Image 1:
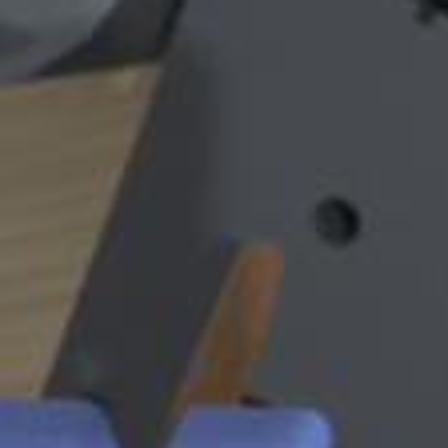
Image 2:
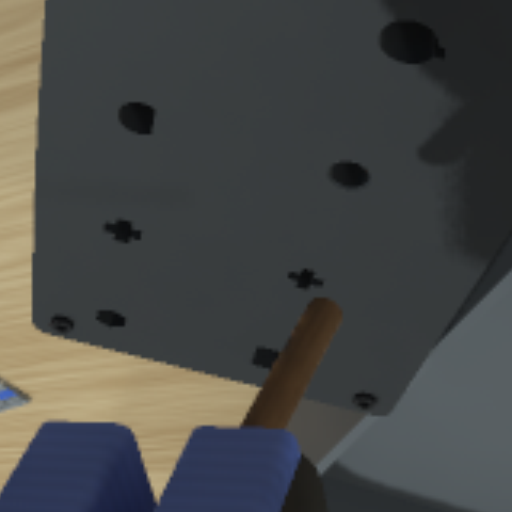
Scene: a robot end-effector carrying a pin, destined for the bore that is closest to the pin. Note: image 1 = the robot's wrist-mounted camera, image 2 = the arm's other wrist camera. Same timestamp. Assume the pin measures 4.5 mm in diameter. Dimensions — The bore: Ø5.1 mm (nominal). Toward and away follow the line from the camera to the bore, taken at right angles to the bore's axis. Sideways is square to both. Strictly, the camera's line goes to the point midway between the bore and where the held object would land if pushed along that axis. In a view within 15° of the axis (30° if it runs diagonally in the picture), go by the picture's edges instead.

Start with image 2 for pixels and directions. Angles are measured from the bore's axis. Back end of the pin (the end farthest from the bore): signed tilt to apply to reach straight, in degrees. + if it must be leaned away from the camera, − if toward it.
16°
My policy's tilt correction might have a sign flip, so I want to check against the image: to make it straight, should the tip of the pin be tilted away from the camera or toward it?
The tip should be tilted toward the camera.
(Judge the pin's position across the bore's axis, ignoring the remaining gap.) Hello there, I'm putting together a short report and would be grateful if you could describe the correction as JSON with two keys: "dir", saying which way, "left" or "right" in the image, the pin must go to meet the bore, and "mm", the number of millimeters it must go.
{"dir": "left", "mm": 0.7}
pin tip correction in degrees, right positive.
-12
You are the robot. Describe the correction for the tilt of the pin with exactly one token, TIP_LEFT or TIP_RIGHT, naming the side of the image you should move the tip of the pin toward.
TIP_LEFT
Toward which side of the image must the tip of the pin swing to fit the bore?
Left
